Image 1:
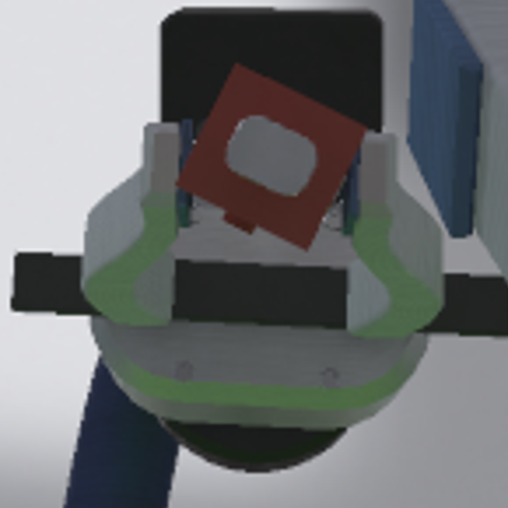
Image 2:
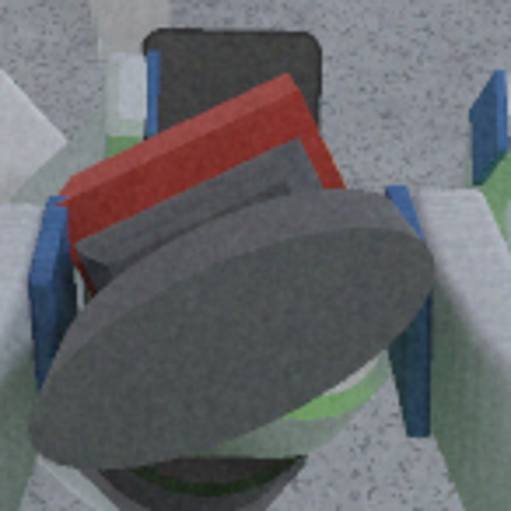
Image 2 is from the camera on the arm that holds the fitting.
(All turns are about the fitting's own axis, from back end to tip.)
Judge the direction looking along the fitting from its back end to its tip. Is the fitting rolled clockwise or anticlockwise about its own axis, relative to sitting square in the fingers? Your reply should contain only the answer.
anticlockwise
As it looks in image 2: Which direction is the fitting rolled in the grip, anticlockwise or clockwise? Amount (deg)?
anticlockwise, 23.8°
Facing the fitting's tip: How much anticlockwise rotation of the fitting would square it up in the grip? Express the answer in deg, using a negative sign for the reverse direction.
23.8
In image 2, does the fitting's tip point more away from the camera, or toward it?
away
